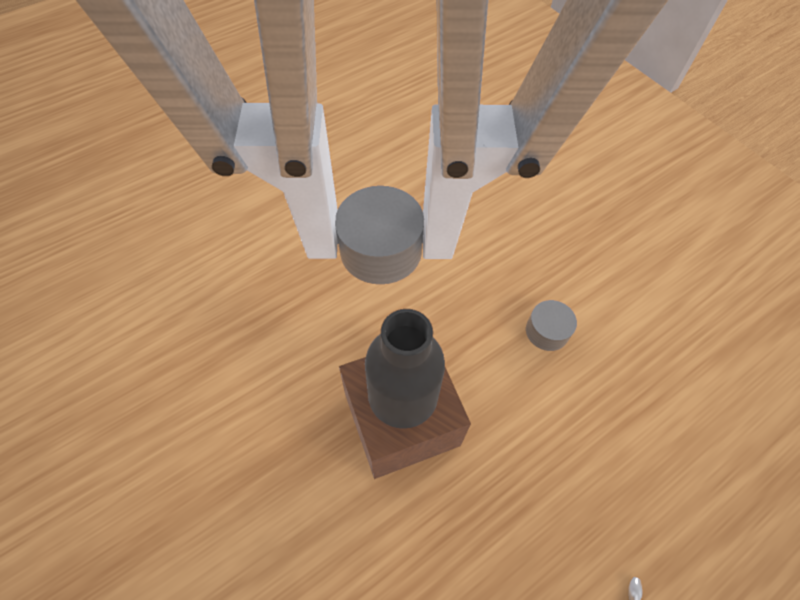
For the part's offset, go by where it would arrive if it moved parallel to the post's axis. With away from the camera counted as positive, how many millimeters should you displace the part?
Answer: -10.2 mm
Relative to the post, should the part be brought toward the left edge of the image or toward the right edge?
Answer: It should be brought toward the right edge.
